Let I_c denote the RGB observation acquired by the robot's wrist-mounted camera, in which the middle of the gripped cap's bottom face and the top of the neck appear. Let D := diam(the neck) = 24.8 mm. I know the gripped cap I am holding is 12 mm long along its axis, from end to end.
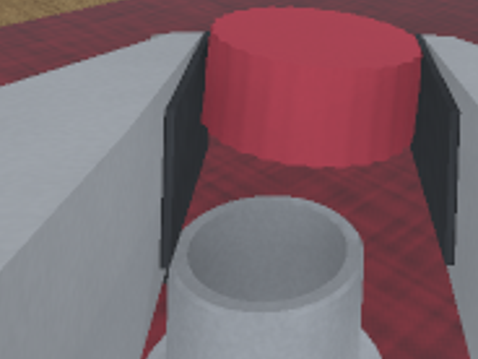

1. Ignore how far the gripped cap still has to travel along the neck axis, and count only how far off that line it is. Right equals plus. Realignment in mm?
-5 mm
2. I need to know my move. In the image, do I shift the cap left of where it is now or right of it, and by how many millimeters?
Left of it, 5 mm
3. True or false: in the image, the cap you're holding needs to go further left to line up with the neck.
True
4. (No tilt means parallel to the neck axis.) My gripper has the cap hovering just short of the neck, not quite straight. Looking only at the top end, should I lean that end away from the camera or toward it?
Toward the camera.
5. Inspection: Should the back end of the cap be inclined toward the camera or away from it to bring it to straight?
The back end should be inclined 4° toward the camera.
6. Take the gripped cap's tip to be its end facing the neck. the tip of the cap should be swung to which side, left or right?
right
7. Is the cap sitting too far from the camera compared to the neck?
Yes
